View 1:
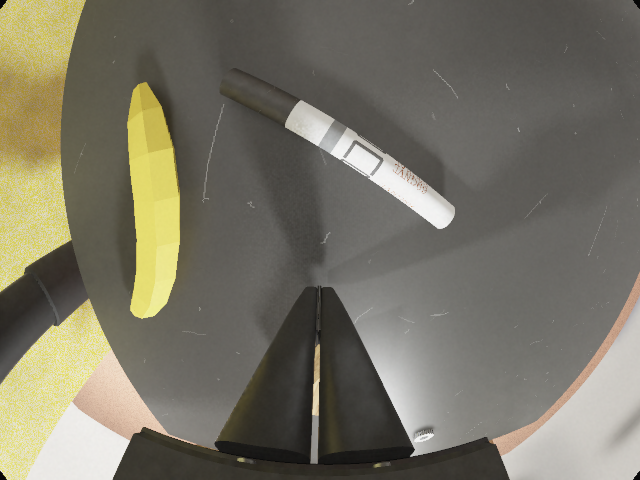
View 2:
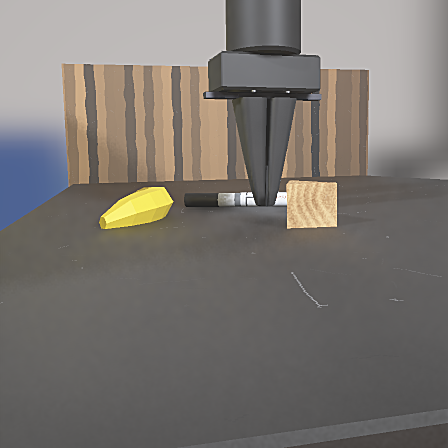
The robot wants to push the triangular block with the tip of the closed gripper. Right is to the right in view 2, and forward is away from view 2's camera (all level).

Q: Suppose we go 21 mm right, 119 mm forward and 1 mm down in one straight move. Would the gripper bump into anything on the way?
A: Yes
